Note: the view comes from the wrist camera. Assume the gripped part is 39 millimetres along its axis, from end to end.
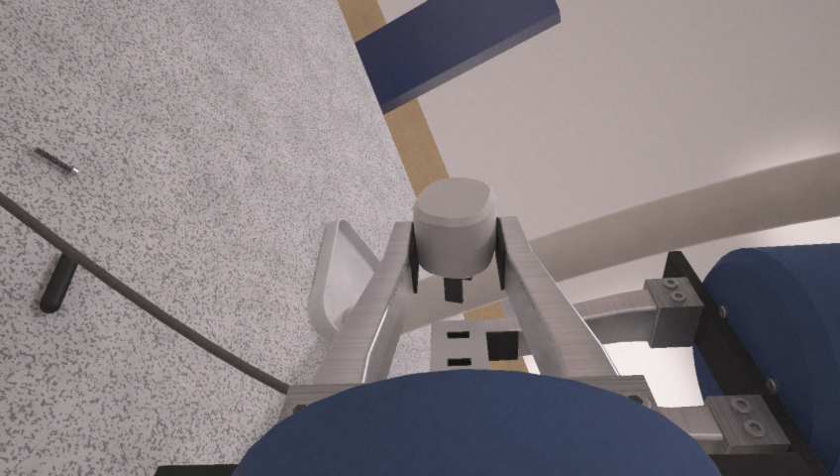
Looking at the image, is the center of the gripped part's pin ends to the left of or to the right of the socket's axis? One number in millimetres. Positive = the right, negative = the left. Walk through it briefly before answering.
Leading end at (459, 290), socket at (458, 348)
Gap along the axis ≈ 13.5 mm
Pushed straight in, it lands at (460, 317)
Its miss has a component of 3.0 px to the right
Scale that way ≈ 2.75 px/mm
Offset = 3.0 / 2.75 = 1.1 mm
=> 1.1

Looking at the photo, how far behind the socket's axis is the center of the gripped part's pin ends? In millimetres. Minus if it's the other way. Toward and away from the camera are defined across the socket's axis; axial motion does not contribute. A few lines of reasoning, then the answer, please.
Leading end at (459, 290), socket at (458, 348)
Gap along the axis ≈ 13.5 mm
Pushed straight in, it lands at (460, 317)
Its miss has a component of 30.8 px away from the viewer
Scale that way ≈ 1.99 px/mm
Offset = 30.8 / 1.99 = 15.5 mm
=> 15.5

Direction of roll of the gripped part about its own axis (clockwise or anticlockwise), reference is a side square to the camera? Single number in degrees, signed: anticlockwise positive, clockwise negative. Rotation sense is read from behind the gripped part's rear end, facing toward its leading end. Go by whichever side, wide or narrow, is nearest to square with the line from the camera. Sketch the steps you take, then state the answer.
Across its leading end, its midline runs from (450, 288) to (467, 291)
Square to the camera, that would run from (450, 290) to (467, 289)
So it's rolled about 17° clockwise
=> -17

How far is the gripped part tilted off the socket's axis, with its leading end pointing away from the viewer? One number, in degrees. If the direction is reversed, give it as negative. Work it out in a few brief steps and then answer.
Leading end at (459, 290)
30 mm back along its center line: (455, 220)
If it were straight, that would be at (455, 220)
The difference has a component of 0.4 px toward the viewer
At about 1.66 px/mm, that's 0.4 / 1.66 = 0.2 mm
Its rear end leans asin(0.2 / 30) = 0° that way
=> 0

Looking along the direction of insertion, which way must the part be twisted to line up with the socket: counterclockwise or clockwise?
counterclockwise

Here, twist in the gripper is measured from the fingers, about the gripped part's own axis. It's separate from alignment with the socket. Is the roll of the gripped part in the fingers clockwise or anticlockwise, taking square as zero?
Clockwise
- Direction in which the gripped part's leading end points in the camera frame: [0.08, 0.81, 0.58]
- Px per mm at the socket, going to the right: 2.8
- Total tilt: 0°
